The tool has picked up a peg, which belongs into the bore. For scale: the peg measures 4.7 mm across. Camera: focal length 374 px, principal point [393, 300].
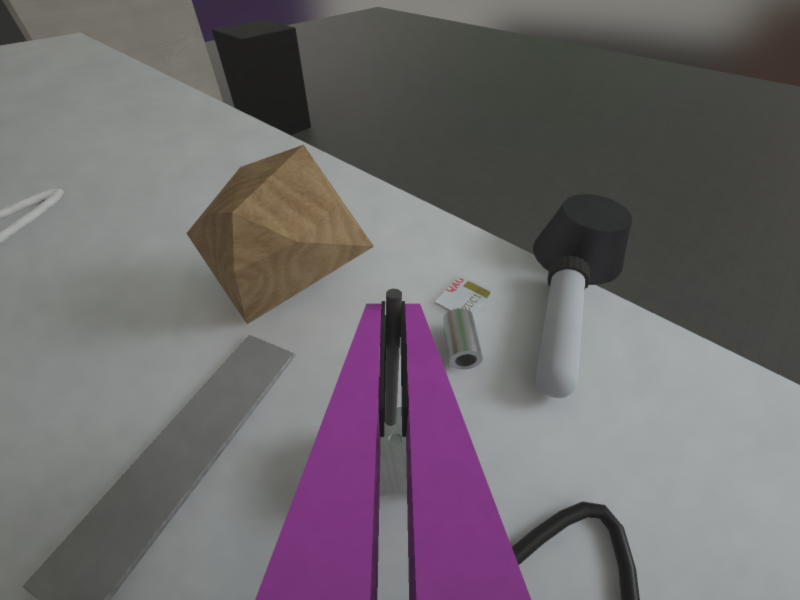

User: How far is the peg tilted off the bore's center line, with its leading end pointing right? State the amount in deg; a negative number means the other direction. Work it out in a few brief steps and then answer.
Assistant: Leading end at [390, 420]
50 mm back along its center line: [393, 325]
If it were straight, that would be at [389, 345]
The difference has a component of 3.5 px right
At about 3.29 px/mm, that's 3.5 / 3.29 = 1.1 mm
Its top leans asin(1.1 / 50) = 1° that way, so its leading end points left
=> -1
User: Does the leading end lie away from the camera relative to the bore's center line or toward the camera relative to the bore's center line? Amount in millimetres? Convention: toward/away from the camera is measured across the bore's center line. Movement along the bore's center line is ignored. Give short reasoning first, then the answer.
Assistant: Leading end at [390, 420], bore at [395, 440]
Gap along the axis ≈ 12.1 mm
Pushed straight in, it lands at [390, 433]
Its miss has a component of 6.6 px away from the camera
Scale that way ≈ 2.36 px/mm
Offset = 6.6 / 2.36 = 2.8 mm
=> 2.8 mm away
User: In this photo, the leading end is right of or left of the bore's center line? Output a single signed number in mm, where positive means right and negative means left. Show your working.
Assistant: Leading end at [390, 420], bore at [395, 440]
Gap along the axis ≈ 12.1 mm
Pushed straight in, it lands at [390, 433]
Its miss has a component of 4.5 px left
Scale that way ≈ 2.41 px/mm
Offset = 4.5 / 2.41 = 1.9 mm
=> -1.9
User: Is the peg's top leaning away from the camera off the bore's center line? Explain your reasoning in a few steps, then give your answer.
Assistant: If it were straight, the peg would be seen about 25° from end-on
It's seen about 34° from end-on
Its top leans 34 - 25 = 9° away from the camera, so its leading end points toward the camera
=> yes
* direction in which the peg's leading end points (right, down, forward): [-0.02, 0.79, 0.61]
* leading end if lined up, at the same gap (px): [395, 427]
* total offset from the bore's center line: 3.4 mm
